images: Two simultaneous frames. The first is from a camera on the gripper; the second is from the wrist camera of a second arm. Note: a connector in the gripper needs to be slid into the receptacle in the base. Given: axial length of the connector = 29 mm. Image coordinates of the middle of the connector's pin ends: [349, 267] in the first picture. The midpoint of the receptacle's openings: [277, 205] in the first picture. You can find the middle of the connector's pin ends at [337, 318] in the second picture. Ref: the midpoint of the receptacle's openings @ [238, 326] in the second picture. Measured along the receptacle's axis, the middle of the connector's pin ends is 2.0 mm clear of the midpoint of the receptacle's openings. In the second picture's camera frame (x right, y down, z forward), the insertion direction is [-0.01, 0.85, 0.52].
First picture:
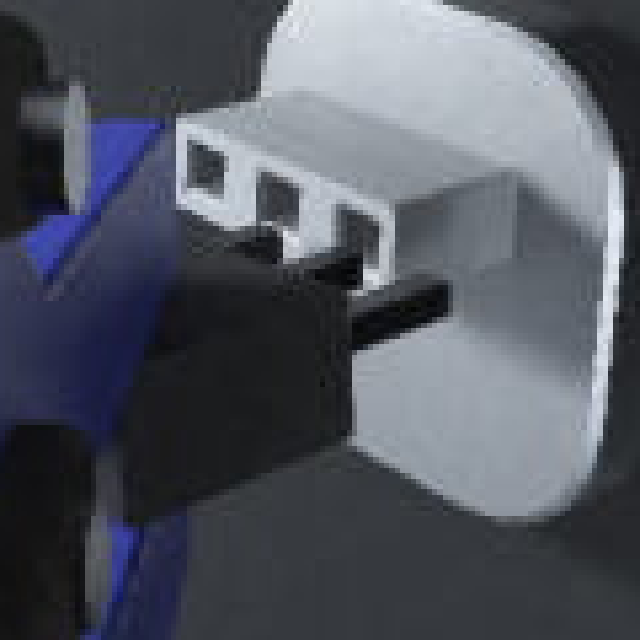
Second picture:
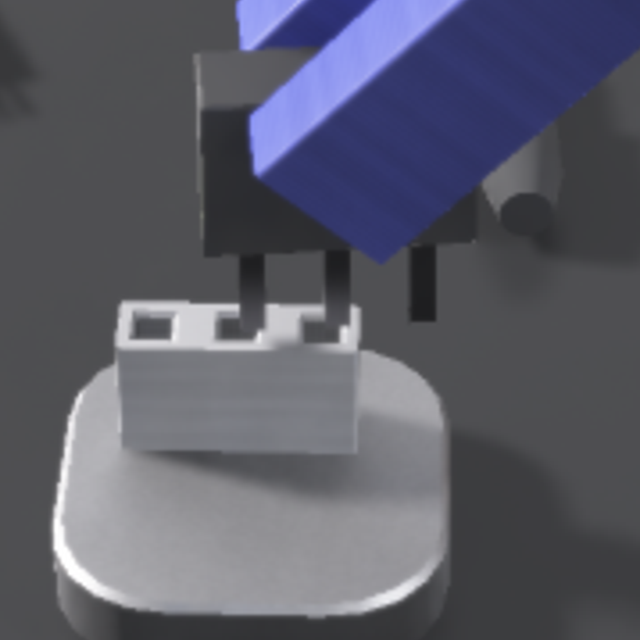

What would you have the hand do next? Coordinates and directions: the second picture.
Twist the connector 6 degrees clockwise, as seen from its tail end. Move the connector 9.4 mm to the left and 1.4 mm away from the viewer. Then slide it straight in.
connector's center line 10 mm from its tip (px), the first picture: [236, 305]
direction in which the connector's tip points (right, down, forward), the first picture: [0.74, -0.16, 0.66]
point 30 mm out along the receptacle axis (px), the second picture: [234, 66]
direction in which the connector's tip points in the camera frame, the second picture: [0.00, 0.85, 0.53]
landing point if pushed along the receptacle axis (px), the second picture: [337, 335]
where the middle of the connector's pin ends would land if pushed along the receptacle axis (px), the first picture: [370, 260]
